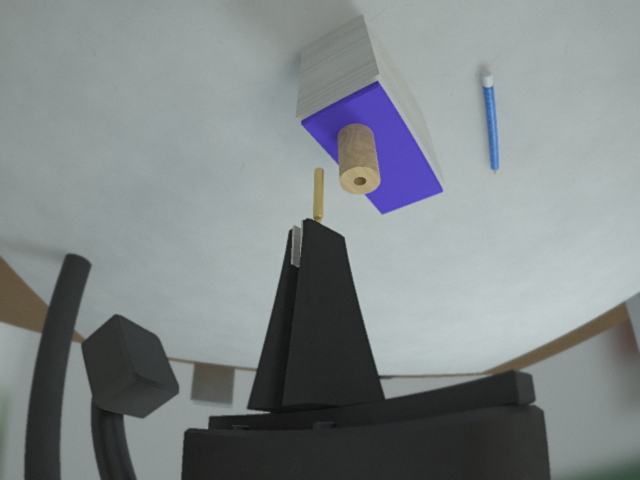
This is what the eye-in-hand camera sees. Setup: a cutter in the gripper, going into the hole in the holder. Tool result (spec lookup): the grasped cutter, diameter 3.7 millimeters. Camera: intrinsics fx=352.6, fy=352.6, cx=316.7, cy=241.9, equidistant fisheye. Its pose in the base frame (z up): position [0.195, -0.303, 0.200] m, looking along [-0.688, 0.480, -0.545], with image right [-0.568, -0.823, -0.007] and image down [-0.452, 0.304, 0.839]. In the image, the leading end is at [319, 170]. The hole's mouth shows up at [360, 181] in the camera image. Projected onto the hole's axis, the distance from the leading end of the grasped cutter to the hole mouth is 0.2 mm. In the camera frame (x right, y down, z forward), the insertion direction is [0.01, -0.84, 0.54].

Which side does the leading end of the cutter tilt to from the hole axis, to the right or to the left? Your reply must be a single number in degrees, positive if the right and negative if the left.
1
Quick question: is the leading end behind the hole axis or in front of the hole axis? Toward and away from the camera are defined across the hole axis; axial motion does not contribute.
in front
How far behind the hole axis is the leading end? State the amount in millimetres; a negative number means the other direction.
-7.5
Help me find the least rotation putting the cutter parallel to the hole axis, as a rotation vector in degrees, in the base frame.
[0, 0, 0]
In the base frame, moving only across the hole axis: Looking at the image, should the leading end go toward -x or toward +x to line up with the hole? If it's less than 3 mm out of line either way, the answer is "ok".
-x
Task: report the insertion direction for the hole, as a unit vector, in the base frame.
[0.00, 0.00, -1.00]
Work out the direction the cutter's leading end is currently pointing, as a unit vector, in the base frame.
[-0.01, -0.01, -1.00]
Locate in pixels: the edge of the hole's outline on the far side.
[359, 185]
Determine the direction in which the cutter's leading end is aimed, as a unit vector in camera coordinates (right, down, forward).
[0.02, -0.84, 0.54]
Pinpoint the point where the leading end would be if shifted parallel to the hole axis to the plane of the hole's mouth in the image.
[319, 169]
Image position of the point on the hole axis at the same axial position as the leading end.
[360, 181]
